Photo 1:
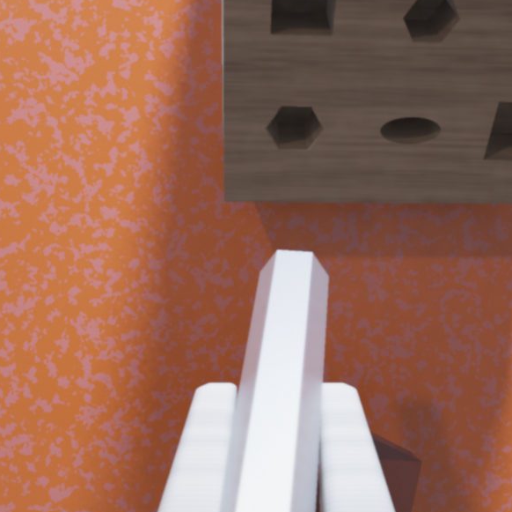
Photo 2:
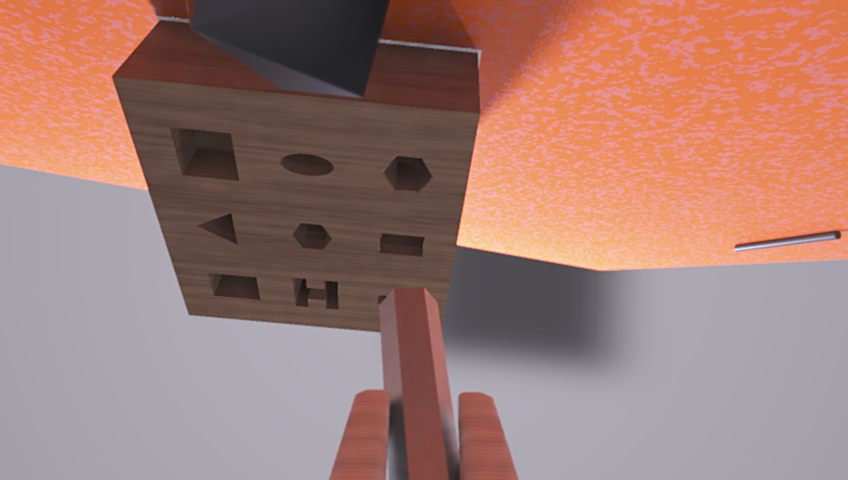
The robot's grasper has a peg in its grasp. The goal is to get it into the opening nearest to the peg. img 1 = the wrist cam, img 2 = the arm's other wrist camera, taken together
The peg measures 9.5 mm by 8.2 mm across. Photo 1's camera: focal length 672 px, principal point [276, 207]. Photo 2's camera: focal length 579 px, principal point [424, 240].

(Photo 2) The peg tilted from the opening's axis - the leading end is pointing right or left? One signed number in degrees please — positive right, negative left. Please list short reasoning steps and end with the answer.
Leading end at [408, 304]
20 mm back along its center line: [419, 418]
If it were straight, that would be at [398, 417]
The difference has a component of 21.3 px right
At about 7.26 px/mm, that's 21.3 / 7.26 = 2.9 mm
Its rear end leans asin(2.9 / 20) = 8° that way, so its leading end points left
So: -8
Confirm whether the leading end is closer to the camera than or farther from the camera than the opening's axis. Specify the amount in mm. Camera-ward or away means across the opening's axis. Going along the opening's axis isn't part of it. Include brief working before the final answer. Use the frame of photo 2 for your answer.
Photo 2: leading end at [408, 304], opening at [407, 174]
Photo 1: leading end at [294, 274], opening at [295, 129]
Let g be the gap along the axis, d the offset away from photo 2's camera, and s the offset to the right in photo 2
s ≈ 2.4 mm
In photo 2 it looks 20.7 mm out along the axis: 0.62 g + 0.78 d - 0.01 s = 20.7
In photo 1 it looks 19.6 mm out along the axis: 0.51 g - 0.85 d - 0.15 s = 19.6
Solving: g = 35.9 mm, d = -2.0 mm
So: Closer, 2.0 mm
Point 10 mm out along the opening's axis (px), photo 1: [299, 159]
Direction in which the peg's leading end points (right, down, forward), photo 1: [0.10, -0.59, 0.80]
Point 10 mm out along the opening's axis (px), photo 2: [404, 206]
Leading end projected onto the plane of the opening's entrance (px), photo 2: [419, 168]
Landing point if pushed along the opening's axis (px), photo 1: [281, 138]
